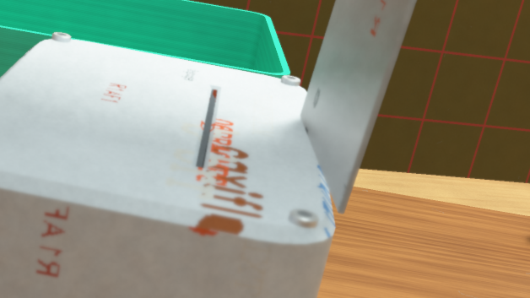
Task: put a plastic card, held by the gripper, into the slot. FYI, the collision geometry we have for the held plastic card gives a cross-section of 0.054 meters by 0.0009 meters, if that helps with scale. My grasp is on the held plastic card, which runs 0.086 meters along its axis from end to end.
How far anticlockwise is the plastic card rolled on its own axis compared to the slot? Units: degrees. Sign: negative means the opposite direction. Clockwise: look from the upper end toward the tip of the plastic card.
4
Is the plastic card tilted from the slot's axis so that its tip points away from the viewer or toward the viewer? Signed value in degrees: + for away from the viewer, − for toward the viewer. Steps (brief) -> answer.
Tip at [318, 158]
20 mm back along its center line: [355, 44]
If it were straight, that would be at [347, 42]
The difference has a component of 0.4 px away from the viewer
At about 1.13 px/mm, that's 0.4 / 1.13 = 0.4 mm
Its upper end leans asin(0.4 / 20) = 1° that way, so its tip points toward the viewer
Answer: -1
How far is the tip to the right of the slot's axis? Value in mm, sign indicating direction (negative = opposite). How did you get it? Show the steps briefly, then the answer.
Tip at [318, 158], slot at [208, 121]
Gap along the axis ≈ 0.4 mm
Pushed straight in, it lands at [317, 161]
Its miss has a component of 115.3 px to the right
Scale that way ≈ 5.75 px/mm
Offset = 115.3 / 5.75 = 20.1 mm
Answer: 20.1
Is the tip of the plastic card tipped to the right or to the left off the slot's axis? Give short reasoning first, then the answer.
Tip at [318, 158]
20 mm back along its center line: [355, 44]
If it were straight, that would be at [347, 42]
The difference has a component of 8.3 px to the right
At about 6.27 px/mm, that's 8.3 / 6.27 = 1.3 mm
Its upper end leans asin(1.3 / 20) = 4° that way, so its tip points to the left
Answer: Left
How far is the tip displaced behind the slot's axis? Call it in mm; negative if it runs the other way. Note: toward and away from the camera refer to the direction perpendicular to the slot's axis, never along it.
-10.7
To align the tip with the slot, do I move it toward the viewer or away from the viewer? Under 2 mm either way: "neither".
Away
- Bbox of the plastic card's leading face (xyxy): [300, 118, 342, 211]
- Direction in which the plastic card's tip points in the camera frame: [-0.22, 0.90, 0.37]
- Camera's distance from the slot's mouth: 19.2 cm
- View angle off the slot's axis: 75 degrees
